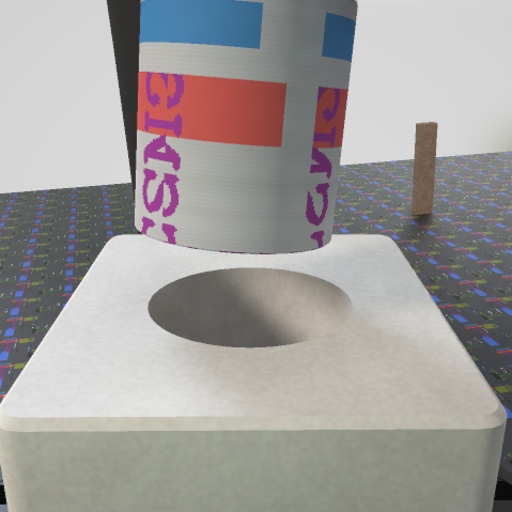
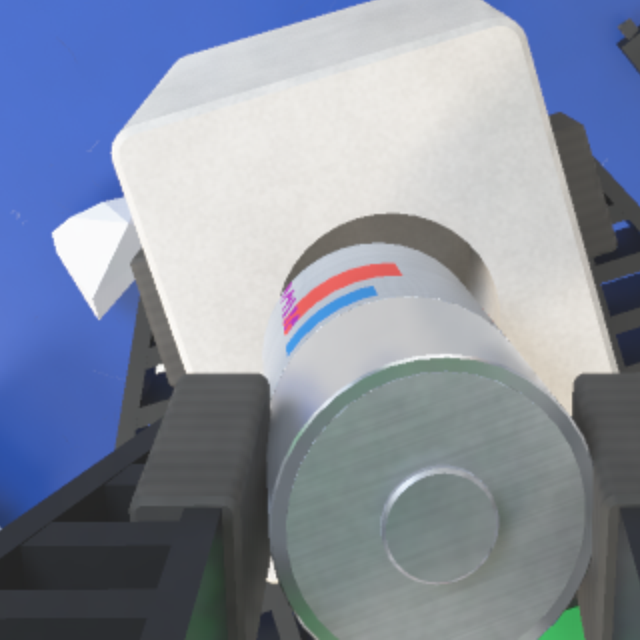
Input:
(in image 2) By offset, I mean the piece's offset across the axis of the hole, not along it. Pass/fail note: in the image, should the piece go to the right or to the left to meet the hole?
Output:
To the right
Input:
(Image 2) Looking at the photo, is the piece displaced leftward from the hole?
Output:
Yes
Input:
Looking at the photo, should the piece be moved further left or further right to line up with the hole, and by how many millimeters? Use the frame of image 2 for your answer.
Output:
Further right, 2 mm
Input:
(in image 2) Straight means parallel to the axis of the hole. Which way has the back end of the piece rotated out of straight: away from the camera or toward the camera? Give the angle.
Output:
Toward the camera, 5°
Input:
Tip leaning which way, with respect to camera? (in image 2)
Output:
Away from the camera.
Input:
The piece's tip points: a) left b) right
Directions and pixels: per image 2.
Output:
a
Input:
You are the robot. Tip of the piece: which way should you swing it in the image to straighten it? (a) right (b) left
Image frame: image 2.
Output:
a
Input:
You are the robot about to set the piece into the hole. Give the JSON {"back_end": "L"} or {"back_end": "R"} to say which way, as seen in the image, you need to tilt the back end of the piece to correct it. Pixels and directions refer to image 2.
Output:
{"back_end": "L"}
